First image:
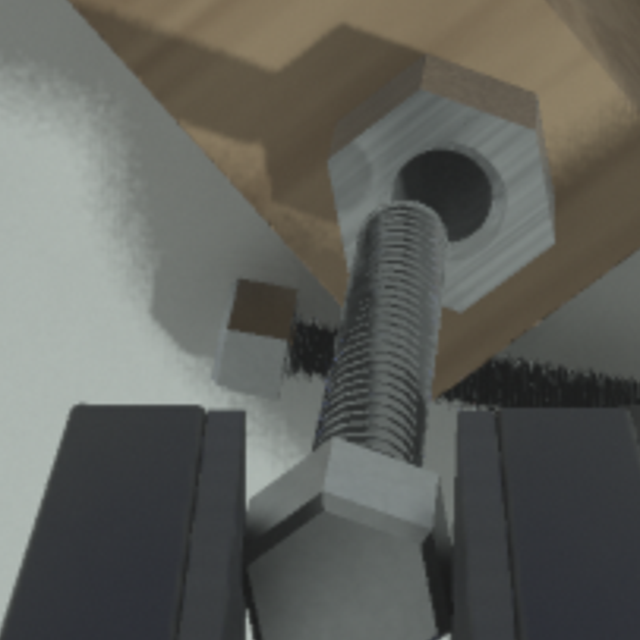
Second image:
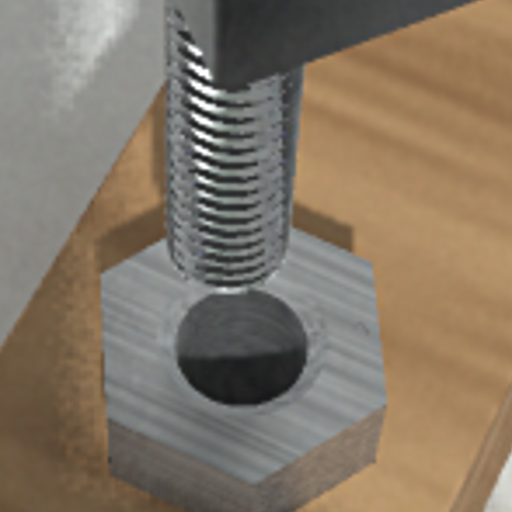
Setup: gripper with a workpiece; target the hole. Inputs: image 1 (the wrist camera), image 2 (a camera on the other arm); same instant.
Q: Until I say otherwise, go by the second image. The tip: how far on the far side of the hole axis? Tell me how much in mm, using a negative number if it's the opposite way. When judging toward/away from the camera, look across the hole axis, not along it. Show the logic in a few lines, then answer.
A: The second image: tip at [227, 244], hole at [242, 338]
The first image: tip at [404, 241], hole at [441, 202]
Let g be the gap along the axis, d the offset away from the second image's camera, and s the offset to the right in the second image
s ≈ -1.3 mm
In the second image it looks 6.0 mm out along the axis: 0.44 g + 0.9 d + 0.01 s = 6.0
In the first image it looks 3.7 mm out along the axis: 0.38 g - 0.32 d - 0.87 s = 3.7
Solving: g = 8.8 mm, d = 2.4 mm
So: 2.4

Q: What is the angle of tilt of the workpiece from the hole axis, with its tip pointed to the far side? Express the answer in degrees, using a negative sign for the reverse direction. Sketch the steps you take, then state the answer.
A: Tip at [227, 244]
10 mm back along its center line: [230, 164]
If it were straight, that would be at [231, 165]
The difference has a component of 0.7 px to the far side
At about 14.04 px/mm, that's 0.7 / 14.04 = 0.0 mm
Its rear end leans asin(0.0 / 10) = 0° that way
So: 0
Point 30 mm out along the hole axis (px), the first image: [422, 349]
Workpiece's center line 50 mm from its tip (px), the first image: [352, 543]
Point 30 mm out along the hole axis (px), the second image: [257, 101]
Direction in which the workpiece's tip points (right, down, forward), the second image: [-0.05, 0.47, 0.88]
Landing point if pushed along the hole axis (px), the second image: [224, 305]
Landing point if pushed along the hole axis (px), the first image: [410, 202]
